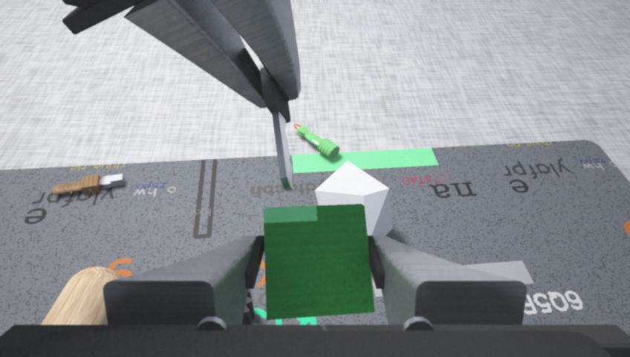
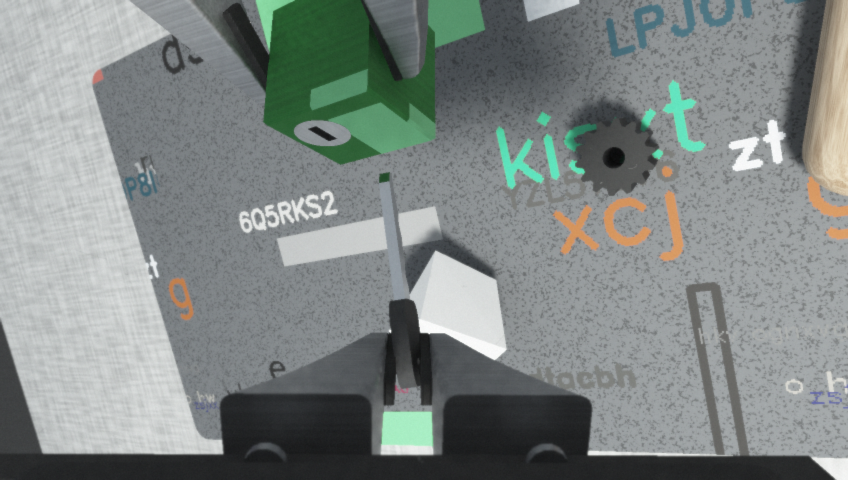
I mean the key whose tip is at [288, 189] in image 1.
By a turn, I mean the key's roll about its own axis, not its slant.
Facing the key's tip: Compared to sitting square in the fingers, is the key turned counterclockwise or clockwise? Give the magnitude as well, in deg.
clockwise, 9°
